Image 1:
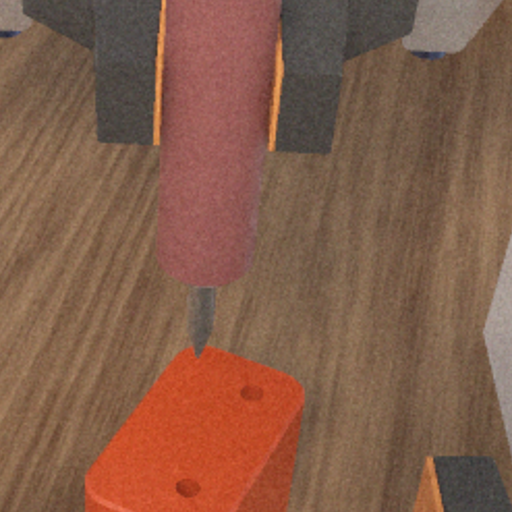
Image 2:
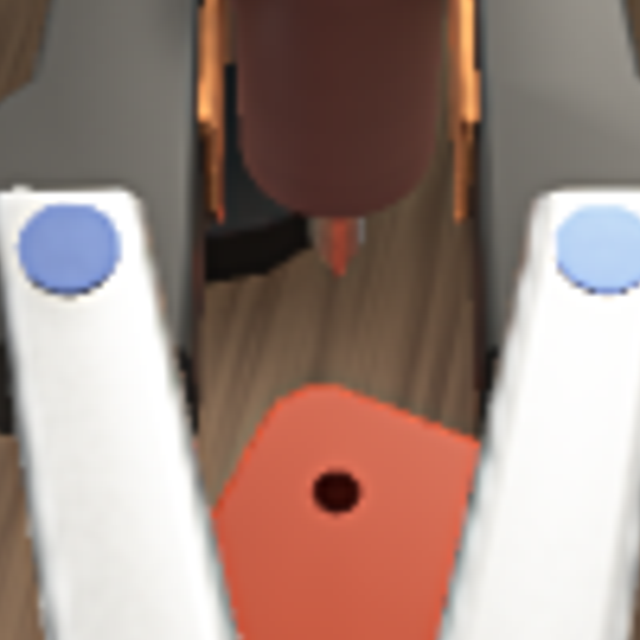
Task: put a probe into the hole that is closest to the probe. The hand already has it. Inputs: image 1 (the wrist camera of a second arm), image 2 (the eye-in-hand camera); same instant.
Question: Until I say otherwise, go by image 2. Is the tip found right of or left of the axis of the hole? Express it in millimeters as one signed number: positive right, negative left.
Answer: 0

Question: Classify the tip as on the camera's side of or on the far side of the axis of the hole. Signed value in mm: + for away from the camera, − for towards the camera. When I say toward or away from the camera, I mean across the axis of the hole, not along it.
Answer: 3

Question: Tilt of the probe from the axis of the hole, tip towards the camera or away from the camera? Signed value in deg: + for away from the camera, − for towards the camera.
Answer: -1
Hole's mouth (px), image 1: [188, 487]
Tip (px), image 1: [197, 356]
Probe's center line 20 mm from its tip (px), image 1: [206, 231]
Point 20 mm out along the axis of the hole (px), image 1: [195, 389]
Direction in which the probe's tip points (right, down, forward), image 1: [-0.03, 0.70, 0.72]
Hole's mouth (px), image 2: [336, 491]
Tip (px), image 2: [337, 273]
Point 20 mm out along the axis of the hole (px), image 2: [336, 373]
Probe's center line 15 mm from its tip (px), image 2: [337, 150]
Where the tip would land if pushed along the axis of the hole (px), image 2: [337, 456]
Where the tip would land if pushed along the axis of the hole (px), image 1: [187, 503]
